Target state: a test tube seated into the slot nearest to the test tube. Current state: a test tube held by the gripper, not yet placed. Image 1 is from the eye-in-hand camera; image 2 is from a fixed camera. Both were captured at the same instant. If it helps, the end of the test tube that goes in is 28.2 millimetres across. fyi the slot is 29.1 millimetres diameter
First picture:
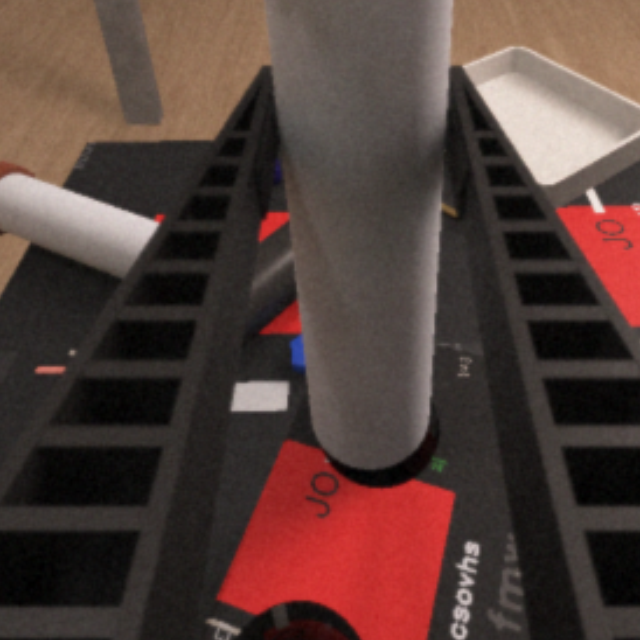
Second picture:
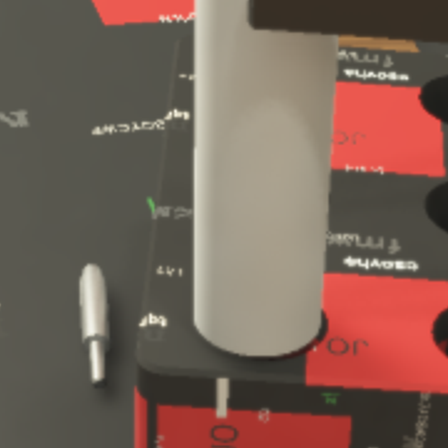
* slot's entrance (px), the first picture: [378, 425]
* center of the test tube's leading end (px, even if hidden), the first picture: [370, 412]
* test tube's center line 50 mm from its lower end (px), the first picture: [366, 265]
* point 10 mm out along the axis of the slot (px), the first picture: [379, 401]
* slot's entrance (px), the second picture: [264, 320]
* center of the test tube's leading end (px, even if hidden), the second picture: [257, 320]
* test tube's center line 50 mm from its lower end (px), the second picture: [264, 123]
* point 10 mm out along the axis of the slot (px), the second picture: [266, 283]
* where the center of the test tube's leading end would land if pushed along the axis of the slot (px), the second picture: [257, 327]
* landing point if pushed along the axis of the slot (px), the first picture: [370, 416]
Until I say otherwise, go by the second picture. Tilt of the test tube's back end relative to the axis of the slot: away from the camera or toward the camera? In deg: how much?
toward, 1°
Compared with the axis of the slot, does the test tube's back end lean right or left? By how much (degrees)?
left, 1°
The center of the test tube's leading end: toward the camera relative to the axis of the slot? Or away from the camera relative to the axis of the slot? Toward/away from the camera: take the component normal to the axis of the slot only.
toward
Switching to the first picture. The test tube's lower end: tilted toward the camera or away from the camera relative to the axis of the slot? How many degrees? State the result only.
toward, 1°
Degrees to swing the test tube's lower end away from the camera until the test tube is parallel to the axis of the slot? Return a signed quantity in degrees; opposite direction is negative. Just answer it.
1
